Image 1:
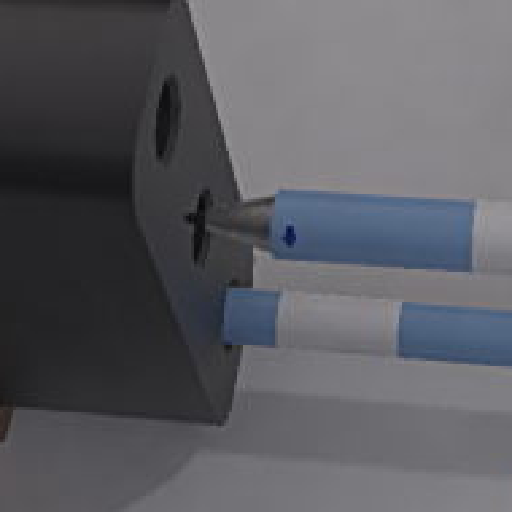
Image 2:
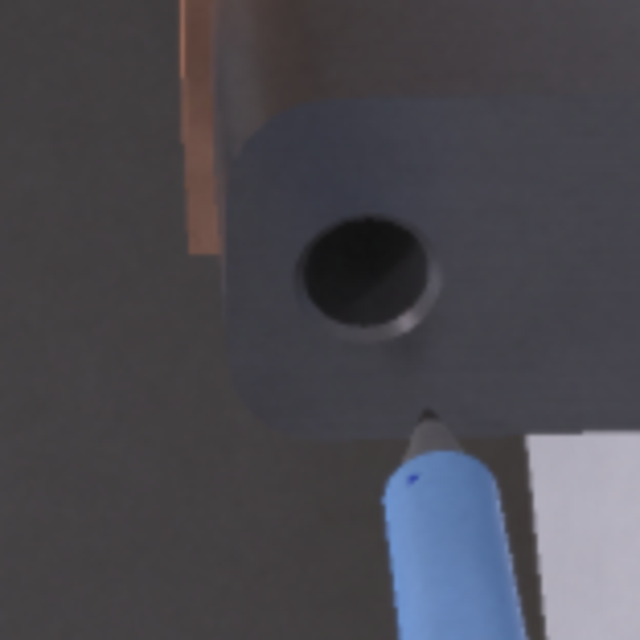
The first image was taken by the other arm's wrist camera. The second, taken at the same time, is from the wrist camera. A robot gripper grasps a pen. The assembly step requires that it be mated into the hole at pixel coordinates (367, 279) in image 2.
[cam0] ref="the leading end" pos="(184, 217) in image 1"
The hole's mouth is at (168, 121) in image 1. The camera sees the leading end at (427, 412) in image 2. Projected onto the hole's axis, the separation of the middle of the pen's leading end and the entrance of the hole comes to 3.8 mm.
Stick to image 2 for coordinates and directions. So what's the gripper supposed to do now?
Shift the pen 3.0 mm left and 12.6 mm closer to the camera. Then push it straight in.
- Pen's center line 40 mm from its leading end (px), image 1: (476, 237)
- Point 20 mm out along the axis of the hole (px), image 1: (310, 131)
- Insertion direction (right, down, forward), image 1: [-0.99, -0.06, 0.10]
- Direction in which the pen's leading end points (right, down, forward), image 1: [-0.99, -0.05, 0.12]
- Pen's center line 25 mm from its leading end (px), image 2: (454, 586)
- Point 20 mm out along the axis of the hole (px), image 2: (390, 405)
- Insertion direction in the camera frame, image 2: [-0.07, -0.55, 0.83]
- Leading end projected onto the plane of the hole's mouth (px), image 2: (422, 389)
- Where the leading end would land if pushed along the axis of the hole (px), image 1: (157, 215)
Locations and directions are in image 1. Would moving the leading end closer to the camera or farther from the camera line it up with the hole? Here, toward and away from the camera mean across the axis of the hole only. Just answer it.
Farther
